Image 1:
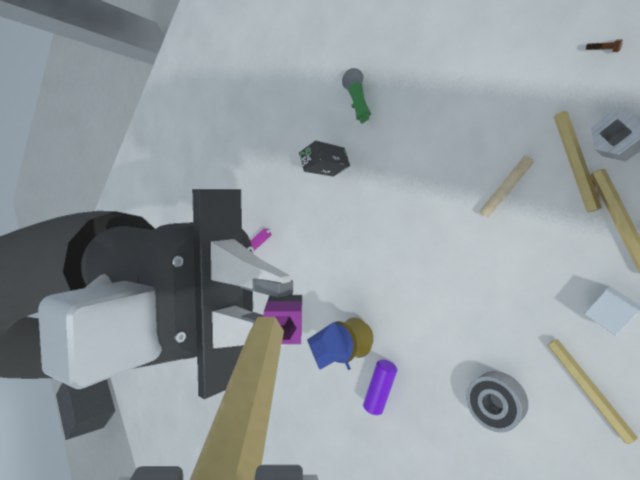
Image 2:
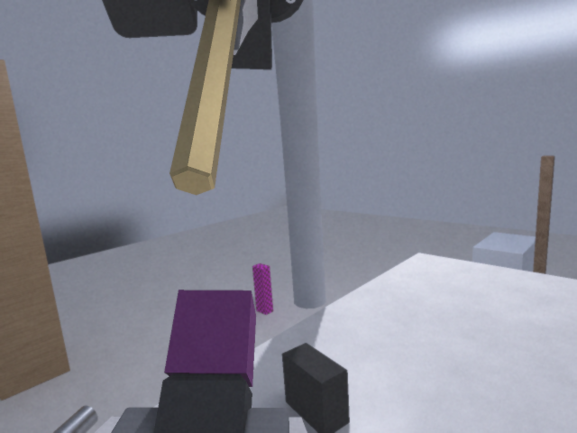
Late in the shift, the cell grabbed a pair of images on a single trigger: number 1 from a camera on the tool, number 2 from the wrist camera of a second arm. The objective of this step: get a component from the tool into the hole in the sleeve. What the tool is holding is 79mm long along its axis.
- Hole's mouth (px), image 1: (282, 328)
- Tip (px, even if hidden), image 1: (266, 330)
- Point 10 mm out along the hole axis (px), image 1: (280, 338)
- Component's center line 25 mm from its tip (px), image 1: (256, 367)
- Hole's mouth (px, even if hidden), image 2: (220, 303)
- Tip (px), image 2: (192, 183)
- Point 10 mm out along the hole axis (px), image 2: (225, 254)
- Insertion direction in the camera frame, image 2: [0.00, 0.84, -0.54]
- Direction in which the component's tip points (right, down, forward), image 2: [0.00, 0.84, -0.54]
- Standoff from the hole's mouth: 25 mm
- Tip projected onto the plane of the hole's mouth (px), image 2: (171, 297)
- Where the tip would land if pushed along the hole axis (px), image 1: (273, 305)

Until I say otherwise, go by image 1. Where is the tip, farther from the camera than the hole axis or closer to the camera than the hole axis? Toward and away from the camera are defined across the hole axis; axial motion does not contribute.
Closer

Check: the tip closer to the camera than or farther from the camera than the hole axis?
Closer

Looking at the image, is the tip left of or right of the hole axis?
Left

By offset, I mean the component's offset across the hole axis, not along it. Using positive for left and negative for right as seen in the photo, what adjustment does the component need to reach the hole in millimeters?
-5 mm
